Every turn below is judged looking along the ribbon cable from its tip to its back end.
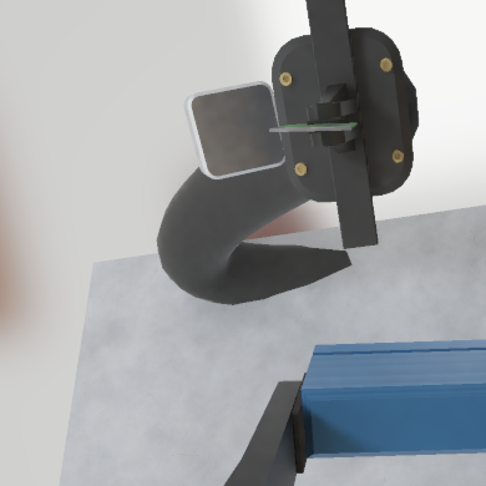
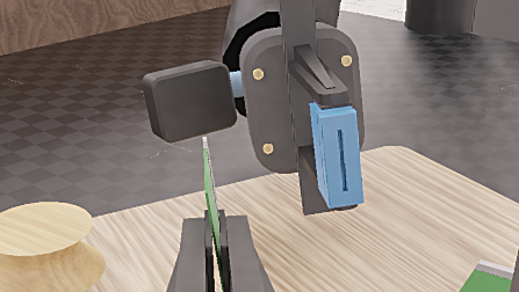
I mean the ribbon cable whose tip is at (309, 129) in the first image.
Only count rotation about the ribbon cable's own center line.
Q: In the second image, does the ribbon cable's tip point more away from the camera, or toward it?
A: away
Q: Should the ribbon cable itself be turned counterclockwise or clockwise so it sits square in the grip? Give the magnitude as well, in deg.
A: 6° counterclockwise
